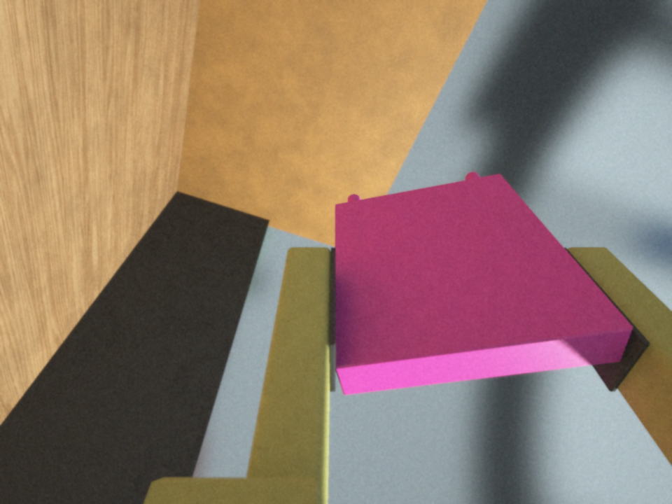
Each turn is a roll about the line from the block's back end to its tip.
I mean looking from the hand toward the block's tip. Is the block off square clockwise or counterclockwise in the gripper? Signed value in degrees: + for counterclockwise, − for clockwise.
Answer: 11.8
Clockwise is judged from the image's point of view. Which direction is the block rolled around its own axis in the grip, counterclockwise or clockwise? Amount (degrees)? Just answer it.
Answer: 11.8 degrees counterclockwise
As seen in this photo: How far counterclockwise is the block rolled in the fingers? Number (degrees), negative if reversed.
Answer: 11.8
